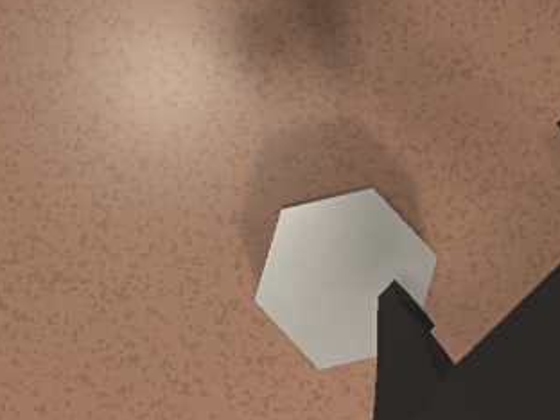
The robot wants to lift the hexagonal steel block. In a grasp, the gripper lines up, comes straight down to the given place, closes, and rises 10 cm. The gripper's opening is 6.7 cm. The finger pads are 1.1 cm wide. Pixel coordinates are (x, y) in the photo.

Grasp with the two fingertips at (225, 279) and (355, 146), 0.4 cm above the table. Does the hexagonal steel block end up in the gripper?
No
